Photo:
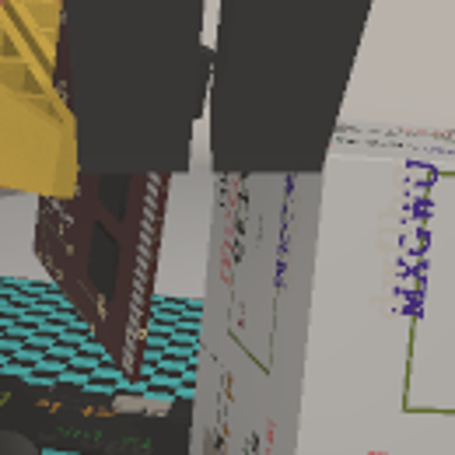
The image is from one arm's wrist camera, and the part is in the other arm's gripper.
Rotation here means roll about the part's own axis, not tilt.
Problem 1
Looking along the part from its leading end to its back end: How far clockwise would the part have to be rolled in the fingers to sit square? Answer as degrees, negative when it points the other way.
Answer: +4

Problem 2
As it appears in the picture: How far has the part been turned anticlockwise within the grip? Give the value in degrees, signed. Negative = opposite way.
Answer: +4

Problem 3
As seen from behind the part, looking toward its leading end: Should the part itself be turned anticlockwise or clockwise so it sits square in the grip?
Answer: Anticlockwise

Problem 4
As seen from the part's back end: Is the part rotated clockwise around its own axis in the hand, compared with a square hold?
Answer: Yes
